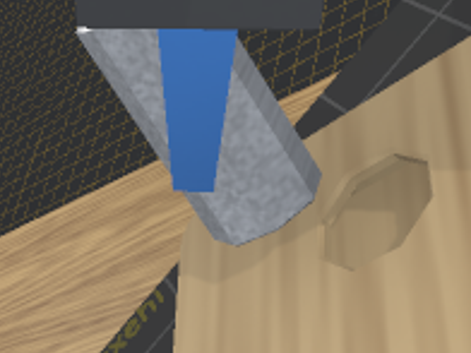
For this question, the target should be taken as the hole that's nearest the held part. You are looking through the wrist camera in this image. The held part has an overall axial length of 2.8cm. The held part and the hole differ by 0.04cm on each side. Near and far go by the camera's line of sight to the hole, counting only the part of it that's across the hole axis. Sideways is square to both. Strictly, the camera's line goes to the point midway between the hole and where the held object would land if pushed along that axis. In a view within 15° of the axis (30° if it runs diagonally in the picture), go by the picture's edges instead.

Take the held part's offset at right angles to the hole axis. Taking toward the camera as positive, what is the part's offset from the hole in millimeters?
-6.5 mm

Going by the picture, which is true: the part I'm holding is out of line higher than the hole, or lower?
lower

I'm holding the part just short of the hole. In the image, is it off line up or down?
down

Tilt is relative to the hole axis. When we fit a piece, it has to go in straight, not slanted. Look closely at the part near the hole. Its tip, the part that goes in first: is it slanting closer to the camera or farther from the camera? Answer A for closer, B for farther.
A

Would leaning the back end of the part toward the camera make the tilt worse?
No

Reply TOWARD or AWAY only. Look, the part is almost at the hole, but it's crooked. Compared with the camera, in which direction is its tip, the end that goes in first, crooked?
TOWARD

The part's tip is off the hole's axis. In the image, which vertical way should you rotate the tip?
Up
